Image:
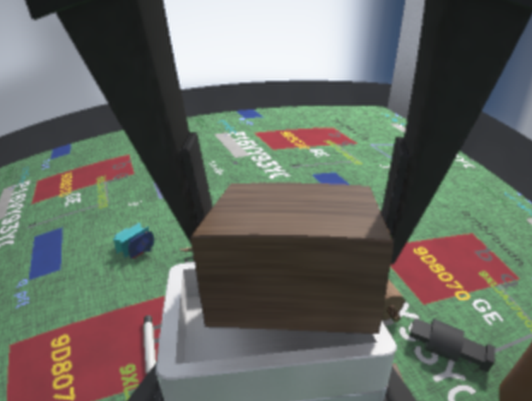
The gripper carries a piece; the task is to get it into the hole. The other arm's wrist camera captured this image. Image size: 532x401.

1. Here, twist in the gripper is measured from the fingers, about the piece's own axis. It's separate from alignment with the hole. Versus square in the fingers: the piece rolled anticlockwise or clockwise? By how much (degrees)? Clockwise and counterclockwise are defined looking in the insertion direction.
0°
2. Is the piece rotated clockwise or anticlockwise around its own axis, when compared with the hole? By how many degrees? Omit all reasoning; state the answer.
clockwise, 15°
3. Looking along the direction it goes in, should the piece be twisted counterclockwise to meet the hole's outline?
Yes.
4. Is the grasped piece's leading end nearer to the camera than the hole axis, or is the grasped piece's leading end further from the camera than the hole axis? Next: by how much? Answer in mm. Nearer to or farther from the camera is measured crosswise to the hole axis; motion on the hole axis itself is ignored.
further, 4.4 mm
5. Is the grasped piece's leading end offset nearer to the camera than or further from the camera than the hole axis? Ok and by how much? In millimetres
further, 4.4 mm
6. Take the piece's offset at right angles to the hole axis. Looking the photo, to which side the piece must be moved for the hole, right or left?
Left
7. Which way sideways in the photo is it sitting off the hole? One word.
right
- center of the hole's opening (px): (265, 298)
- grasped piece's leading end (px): (295, 286)
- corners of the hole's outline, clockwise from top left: (182, 269), (326, 256), (377, 342), (175, 364)
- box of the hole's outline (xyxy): [175, 256, 377, 364]
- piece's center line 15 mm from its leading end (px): (296, 239)
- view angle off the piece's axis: 60°
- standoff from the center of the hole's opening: 1.4 mm
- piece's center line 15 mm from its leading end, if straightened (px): (296, 239)
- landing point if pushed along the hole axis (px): (295, 290)
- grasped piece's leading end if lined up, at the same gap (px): (265, 294)
